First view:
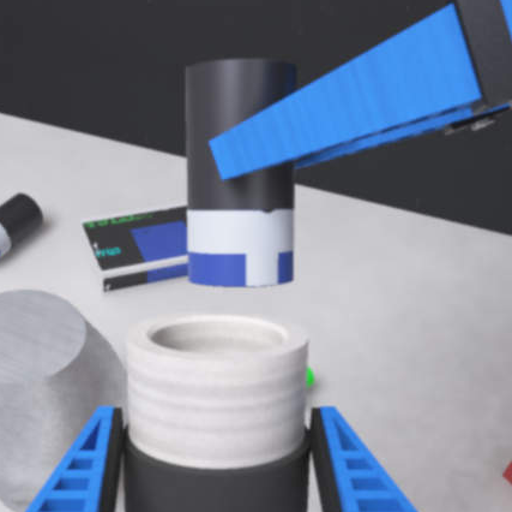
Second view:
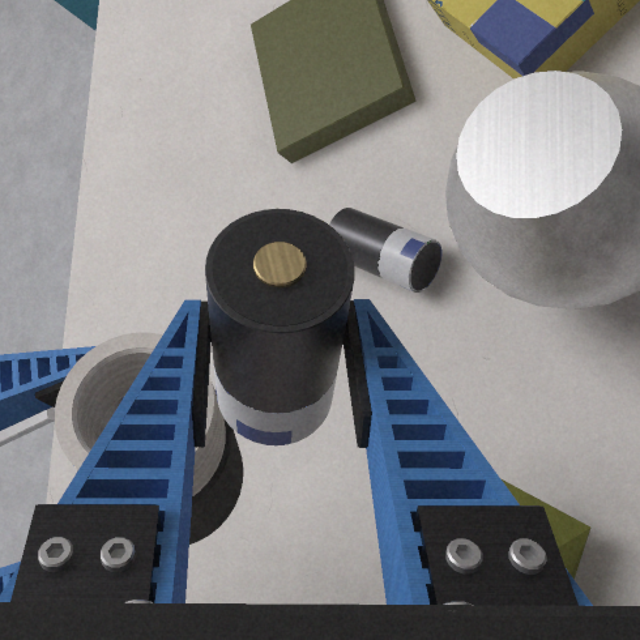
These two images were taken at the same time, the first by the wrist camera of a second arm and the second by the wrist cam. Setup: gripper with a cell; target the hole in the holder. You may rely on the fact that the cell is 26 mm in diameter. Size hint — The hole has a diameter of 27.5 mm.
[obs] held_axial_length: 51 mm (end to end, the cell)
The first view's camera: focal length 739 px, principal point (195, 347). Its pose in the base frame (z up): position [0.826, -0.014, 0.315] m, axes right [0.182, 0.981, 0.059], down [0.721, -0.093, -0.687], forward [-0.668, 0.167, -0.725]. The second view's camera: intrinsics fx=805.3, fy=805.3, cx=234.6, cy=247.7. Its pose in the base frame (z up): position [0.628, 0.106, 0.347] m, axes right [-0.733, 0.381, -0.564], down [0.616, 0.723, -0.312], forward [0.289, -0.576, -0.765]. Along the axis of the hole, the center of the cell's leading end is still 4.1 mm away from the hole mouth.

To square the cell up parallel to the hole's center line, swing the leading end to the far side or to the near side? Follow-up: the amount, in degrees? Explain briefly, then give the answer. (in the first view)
If it were straight, the cell would be seen about 78° from end-on
It's seen about 84° from end-on
Its rear end leans 84 - 78 = 6° to the far side, so its leading end points to the near side
Answer: far side, 6 degrees
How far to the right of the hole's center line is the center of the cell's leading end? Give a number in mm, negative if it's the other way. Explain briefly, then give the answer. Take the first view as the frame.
Leading end at (240, 281), hole at (217, 333)
Gap along the axis ≈ 4.1 mm
Pushed straight in, it lands at (240, 297)
Its miss has a component of 22.5 px right
Scale that way ≈ 4.39 px/mm
Offset = 22.5 / 4.39 = 5.1 mm
Answer: 5.1
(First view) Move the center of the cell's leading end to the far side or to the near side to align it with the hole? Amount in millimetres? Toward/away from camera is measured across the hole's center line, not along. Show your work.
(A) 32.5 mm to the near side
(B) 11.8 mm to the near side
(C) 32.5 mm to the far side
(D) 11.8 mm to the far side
The first view: leading end at (240, 281), hole at (217, 333)
The second view: leading end at (274, 390), hole at (133, 404)
Let g be the gap along the axis, d the offset away from the first view's camera, and s the offset to the right in the first view
s ≈ 5.1 mm
In the first view it looks 12.8 mm out along the axis: 0.96 g + 0.27 d = 12.8
In the second view it looks 28.4 mm across the axis (right is positive): 0.93 d - 0.36 s = 28.4
Solving: g = 4.2 mm, d = 32.5 mm
Answer: A
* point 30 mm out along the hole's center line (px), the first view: (218, 185)
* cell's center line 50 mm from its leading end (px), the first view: (240, 67)
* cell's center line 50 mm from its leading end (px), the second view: (279, 266)
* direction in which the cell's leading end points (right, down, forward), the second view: [0.02, 0.58, 0.82]
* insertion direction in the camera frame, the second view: [0.11, 0.55, 0.83]
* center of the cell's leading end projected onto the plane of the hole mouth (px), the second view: (275, 397)
